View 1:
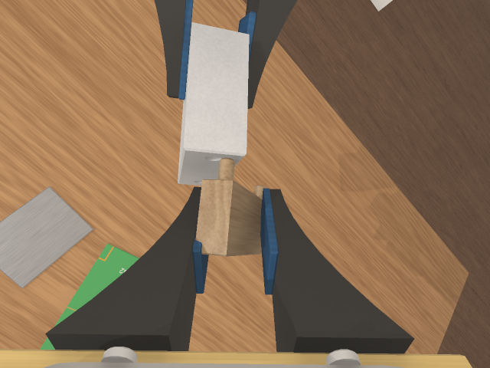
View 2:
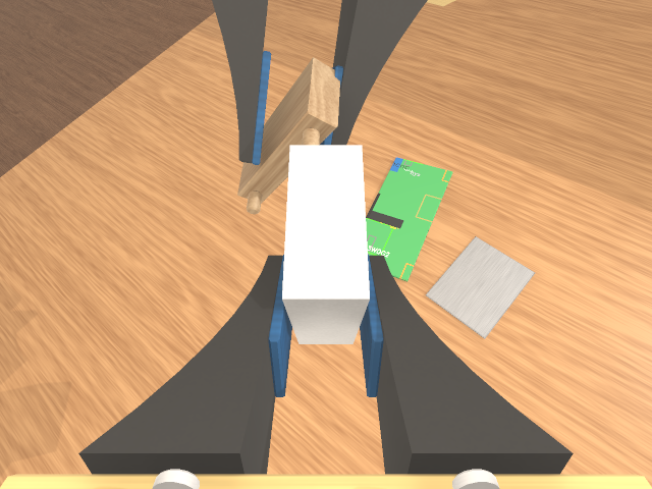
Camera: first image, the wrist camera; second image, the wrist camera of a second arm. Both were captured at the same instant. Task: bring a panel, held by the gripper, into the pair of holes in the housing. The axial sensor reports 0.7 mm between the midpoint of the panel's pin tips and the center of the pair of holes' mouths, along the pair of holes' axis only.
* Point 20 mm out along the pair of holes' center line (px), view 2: [325, 145]
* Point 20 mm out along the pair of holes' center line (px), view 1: [202, 228]

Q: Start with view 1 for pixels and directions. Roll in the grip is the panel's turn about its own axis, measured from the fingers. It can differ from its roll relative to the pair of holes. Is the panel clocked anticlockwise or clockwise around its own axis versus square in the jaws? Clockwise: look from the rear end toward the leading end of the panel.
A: Anticlockwise
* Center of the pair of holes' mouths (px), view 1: [205, 172]
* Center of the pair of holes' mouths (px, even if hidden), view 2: [325, 197]

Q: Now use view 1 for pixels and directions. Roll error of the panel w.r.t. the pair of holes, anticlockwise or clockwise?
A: Anticlockwise

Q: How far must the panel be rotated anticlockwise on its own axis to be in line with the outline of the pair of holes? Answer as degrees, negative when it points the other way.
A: -33
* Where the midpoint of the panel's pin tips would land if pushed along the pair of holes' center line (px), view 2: [277, 189]
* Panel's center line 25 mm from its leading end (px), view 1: [240, 245]
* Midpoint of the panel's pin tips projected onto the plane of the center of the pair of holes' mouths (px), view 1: [246, 172]
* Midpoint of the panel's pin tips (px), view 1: [246, 174]
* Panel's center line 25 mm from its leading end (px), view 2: [286, 122]

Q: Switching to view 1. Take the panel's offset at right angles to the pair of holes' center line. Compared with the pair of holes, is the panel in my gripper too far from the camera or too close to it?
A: It's too close to the camera.

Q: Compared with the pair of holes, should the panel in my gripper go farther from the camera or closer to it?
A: It should go farther from the camera.

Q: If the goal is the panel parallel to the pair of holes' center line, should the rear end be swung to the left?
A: No
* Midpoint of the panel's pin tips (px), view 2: [277, 186]
